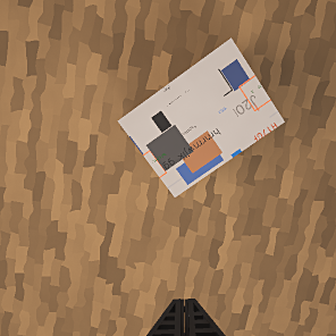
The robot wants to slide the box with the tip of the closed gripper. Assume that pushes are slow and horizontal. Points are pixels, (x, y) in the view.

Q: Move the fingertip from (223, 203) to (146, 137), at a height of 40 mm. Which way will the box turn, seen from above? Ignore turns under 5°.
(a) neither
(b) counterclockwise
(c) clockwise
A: c
